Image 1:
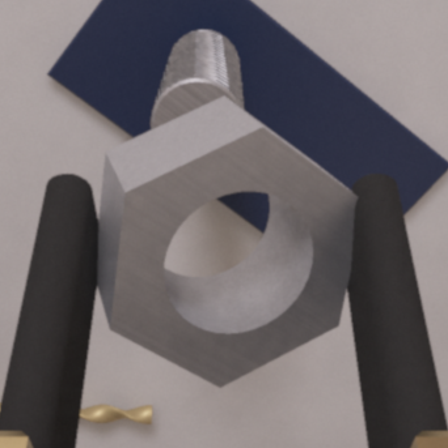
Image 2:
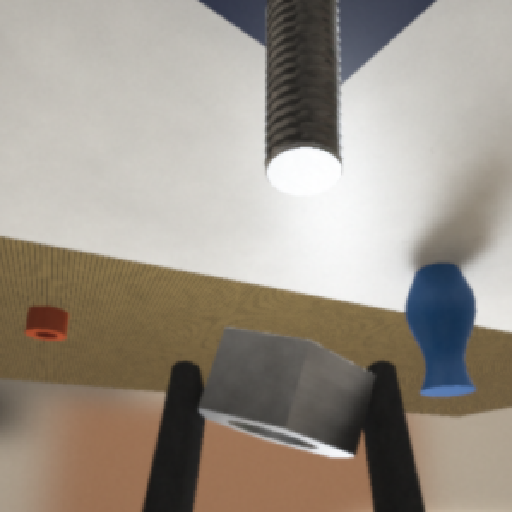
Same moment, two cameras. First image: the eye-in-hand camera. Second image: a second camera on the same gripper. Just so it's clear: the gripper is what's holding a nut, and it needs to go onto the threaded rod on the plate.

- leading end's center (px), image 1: [206, 215]
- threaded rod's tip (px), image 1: [197, 124]
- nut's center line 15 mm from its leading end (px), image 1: [235, 258]
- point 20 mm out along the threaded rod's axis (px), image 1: [194, 155]
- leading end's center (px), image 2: [294, 360]
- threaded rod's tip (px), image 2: [304, 173]
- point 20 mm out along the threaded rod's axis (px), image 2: [305, 246]
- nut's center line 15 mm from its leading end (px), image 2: [275, 426]
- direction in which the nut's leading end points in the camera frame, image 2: [0.28, -0.93, 0.24]
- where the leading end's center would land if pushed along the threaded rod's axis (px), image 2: [293, 173]
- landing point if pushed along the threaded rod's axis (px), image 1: [210, 124]

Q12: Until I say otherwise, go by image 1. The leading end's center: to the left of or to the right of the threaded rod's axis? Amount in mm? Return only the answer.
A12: right, 2.7 mm

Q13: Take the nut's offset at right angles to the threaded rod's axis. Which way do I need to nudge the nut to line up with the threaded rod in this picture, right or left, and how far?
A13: Left, 2.7 mm

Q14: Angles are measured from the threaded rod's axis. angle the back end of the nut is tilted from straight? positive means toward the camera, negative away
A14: +2°

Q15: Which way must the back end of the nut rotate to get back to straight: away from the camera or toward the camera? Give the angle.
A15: Away from the camera, 2°

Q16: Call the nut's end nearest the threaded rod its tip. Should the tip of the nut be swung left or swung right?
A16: It should be swung right.

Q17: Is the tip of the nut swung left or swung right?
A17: It's swung left.
